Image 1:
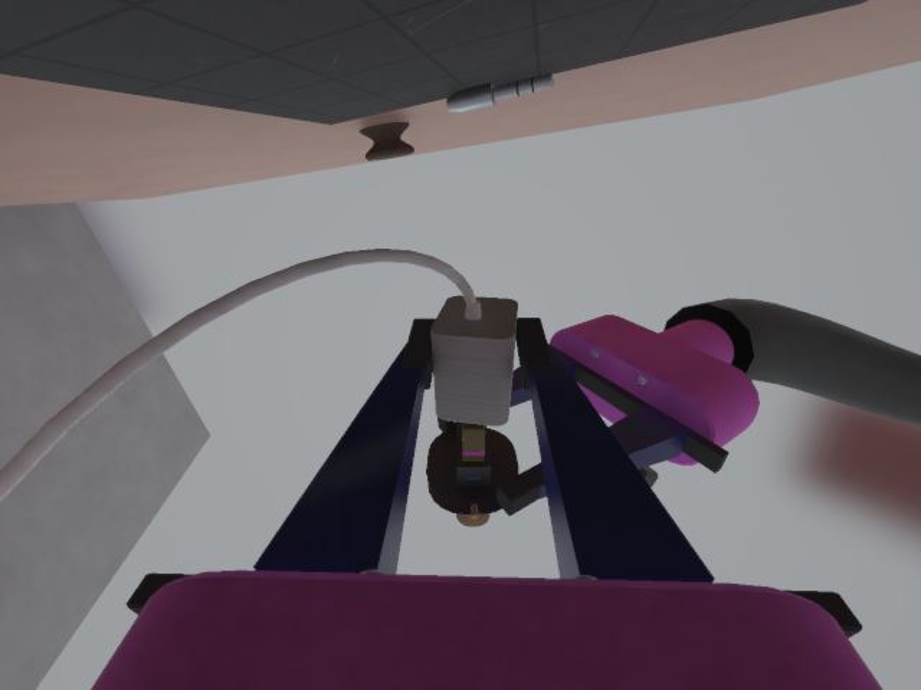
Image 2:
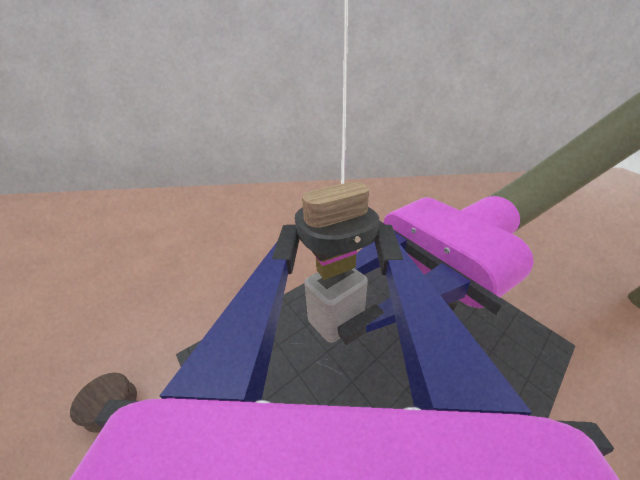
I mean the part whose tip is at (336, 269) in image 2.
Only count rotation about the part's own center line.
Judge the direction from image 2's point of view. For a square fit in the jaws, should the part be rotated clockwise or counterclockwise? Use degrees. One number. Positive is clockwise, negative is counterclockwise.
30
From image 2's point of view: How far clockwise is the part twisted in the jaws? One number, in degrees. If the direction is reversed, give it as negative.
-30
